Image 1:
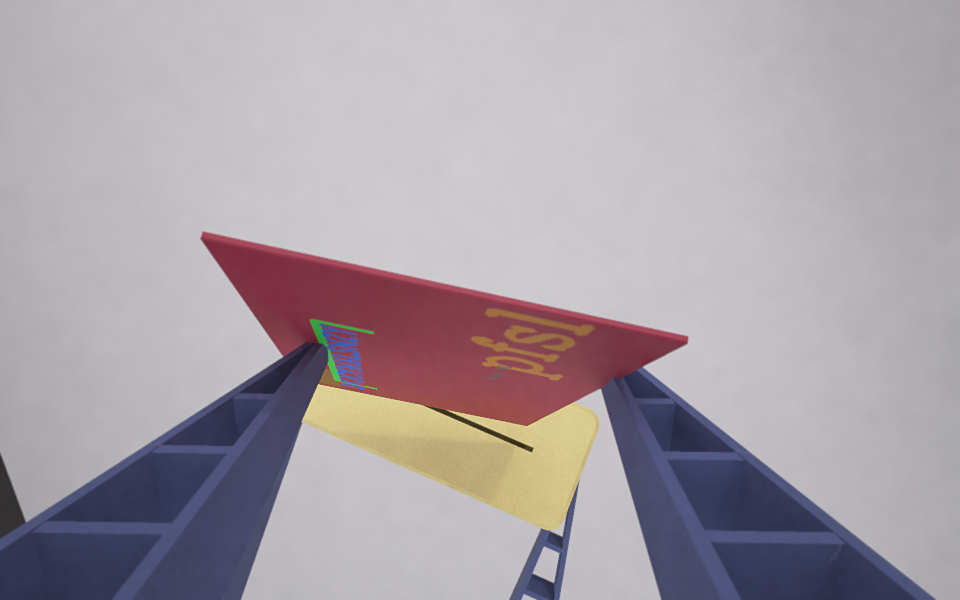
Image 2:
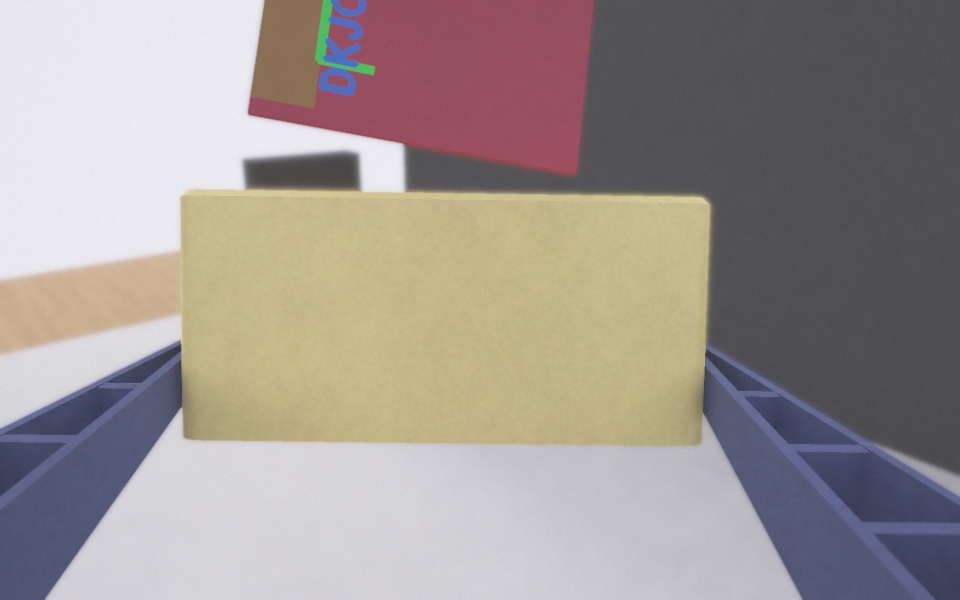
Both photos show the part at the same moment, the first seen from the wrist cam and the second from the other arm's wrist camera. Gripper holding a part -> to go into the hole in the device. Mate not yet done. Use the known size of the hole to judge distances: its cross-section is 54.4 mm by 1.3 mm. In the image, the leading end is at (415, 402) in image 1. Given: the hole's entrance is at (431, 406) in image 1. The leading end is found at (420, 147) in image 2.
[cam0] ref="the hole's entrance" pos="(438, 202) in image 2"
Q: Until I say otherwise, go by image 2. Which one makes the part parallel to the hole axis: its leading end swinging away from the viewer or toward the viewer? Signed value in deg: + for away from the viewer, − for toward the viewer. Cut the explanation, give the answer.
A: 8
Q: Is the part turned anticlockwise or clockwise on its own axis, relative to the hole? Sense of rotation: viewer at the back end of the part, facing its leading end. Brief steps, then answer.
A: Across its leading end, its midline runs from (256, 116) to (567, 174)
Matched to the hole, that would run from (263, 129) to (576, 165)
So it's rolled about 12° anticlockwise
So: Anticlockwise
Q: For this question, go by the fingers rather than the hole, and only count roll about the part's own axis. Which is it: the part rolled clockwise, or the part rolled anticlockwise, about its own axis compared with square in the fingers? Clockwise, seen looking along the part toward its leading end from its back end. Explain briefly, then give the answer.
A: Across its leading end, its midline runs from (256, 116) to (567, 174)
Square in the fingers, that would run from (256, 107) to (557, 179)
So it's rolled about 9° clockwise
So: Clockwise
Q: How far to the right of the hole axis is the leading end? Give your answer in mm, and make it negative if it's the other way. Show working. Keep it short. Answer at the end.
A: Leading end at (420, 147), hole at (438, 202)
Gap along the axis ≈ 8.8 mm
Pushed straight in, it lands at (420, 201)
Its miss has a component of 18.2 px to the left
Scale that way ≈ 6.11 px/mm
Offset = 18.2 / 6.11 = 3.0 mm
So: -3.0
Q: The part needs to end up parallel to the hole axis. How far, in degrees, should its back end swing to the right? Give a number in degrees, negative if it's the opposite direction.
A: -6
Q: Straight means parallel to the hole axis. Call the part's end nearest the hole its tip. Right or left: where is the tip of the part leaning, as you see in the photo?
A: left
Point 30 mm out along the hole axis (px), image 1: (418, 400)
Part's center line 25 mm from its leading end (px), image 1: (421, 383)
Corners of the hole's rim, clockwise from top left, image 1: (337, 362), (529, 446), (527, 451), (334, 367)
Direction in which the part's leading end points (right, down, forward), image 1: [-0.14, 0.29, 0.95]
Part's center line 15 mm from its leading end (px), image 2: (431, 59)
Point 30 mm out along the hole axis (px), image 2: (440, 15)
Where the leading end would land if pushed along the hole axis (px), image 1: (419, 403)
